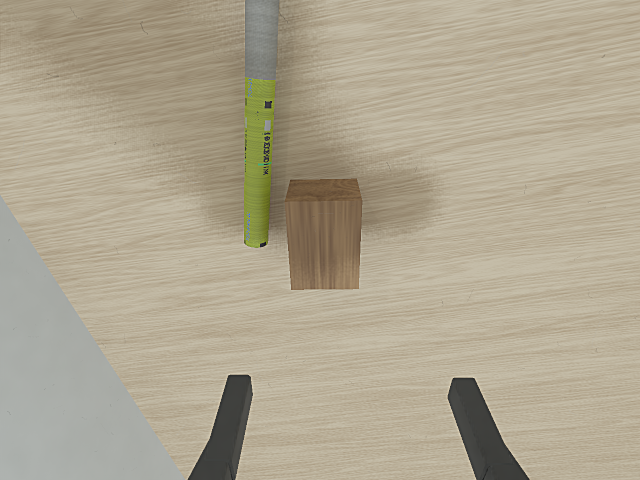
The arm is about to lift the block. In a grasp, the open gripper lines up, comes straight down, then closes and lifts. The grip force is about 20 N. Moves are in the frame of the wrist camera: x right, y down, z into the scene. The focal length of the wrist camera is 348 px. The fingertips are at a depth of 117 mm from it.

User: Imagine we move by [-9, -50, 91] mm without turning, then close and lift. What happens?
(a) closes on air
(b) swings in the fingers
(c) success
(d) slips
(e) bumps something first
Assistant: c

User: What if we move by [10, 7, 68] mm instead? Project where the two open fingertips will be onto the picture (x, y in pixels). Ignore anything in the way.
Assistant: [295, 344] and [420, 345]

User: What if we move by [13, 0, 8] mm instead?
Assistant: [292, 375] and [477, 377]

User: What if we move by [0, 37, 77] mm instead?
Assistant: [279, 394] and [397, 395]

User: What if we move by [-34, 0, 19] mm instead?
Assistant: [175, 364] and [344, 366]

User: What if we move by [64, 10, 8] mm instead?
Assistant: [435, 401] and [619, 404]

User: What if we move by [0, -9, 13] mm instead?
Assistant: [259, 344] and [436, 347]

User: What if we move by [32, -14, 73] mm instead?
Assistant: [336, 302] and [457, 304]

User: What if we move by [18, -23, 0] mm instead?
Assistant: [305, 316] and [503, 318]
